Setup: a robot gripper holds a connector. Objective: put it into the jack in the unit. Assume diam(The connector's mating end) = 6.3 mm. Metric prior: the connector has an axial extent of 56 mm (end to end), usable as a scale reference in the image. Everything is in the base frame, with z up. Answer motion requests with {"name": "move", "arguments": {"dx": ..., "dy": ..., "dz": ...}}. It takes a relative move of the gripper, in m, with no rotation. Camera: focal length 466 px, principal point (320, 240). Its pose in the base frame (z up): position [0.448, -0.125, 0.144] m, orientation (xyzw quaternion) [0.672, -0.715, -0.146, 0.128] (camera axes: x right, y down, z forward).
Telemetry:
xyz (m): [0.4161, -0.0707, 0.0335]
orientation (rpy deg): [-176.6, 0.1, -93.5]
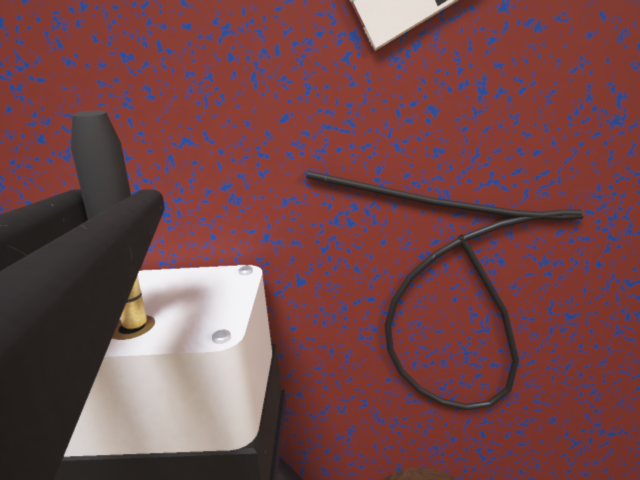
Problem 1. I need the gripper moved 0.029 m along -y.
{"name": "move", "arguments": {"dx": 0.0000, "dy": -0.0290, "dz": 0.0000}}
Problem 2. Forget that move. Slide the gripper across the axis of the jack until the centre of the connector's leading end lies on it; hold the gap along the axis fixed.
{"name": "move", "arguments": {"dx": 0.0000, "dy": 0.0007, "dz": 0.0007}}
